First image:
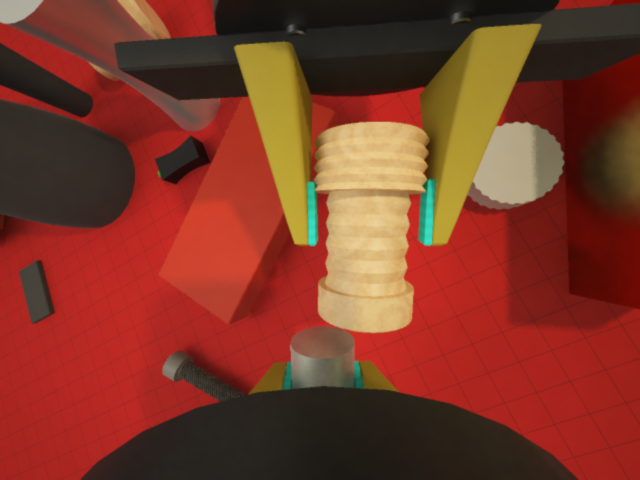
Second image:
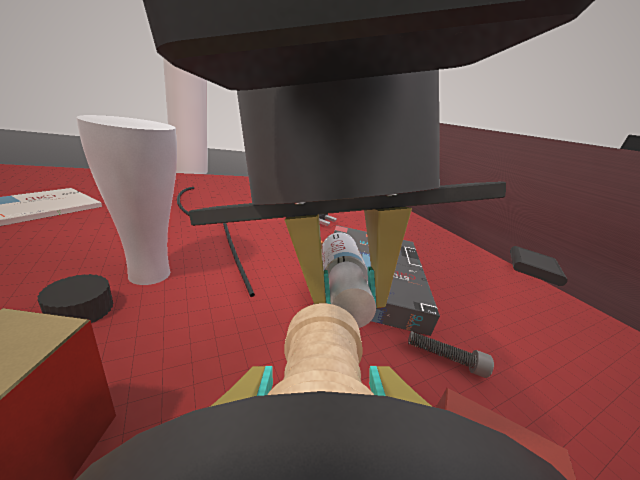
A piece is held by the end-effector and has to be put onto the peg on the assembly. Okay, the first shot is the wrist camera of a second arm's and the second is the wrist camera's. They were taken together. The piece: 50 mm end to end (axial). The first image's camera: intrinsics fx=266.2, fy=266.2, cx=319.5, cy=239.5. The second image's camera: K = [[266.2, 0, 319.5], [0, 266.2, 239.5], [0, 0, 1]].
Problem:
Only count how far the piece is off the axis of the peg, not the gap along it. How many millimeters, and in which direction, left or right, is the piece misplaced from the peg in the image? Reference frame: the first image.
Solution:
11.9 mm, right
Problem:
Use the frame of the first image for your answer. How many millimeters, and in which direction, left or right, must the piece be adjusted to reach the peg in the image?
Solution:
11.9 mm, left
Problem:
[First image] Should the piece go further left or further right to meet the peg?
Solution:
left
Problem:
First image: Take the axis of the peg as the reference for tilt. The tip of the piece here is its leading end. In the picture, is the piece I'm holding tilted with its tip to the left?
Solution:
Yes
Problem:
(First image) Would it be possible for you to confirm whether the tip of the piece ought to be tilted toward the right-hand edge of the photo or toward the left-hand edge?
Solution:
It ought to be tilted toward the right-hand edge.
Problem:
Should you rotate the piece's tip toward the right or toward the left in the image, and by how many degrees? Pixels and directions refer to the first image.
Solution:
Toward the right, 1.8°
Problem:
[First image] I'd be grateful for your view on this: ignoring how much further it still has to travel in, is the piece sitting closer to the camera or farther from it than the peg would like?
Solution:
farther
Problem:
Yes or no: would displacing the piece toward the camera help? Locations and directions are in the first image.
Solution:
Yes
